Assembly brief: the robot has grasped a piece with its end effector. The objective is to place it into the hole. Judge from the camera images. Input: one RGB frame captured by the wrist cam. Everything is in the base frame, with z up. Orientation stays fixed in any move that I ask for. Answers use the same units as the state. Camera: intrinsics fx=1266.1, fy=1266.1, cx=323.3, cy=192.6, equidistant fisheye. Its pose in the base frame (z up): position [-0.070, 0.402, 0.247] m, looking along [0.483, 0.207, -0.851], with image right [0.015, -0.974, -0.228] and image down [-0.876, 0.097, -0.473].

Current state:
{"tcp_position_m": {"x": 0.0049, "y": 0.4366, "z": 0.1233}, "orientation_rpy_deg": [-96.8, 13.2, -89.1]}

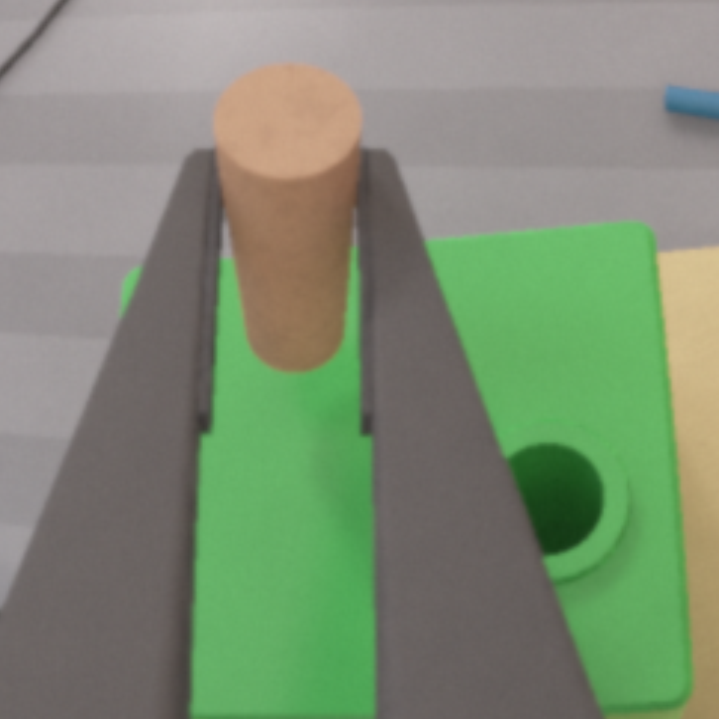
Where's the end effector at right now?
{"x": 0.0049, "y": 0.4366, "z": 0.1233}
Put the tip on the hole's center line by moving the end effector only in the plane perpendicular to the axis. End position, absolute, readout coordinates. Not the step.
{"x": -0.0188, "y": 0.4041, "z": 0.1233}
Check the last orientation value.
[-96.8, 13.2, -89.1]
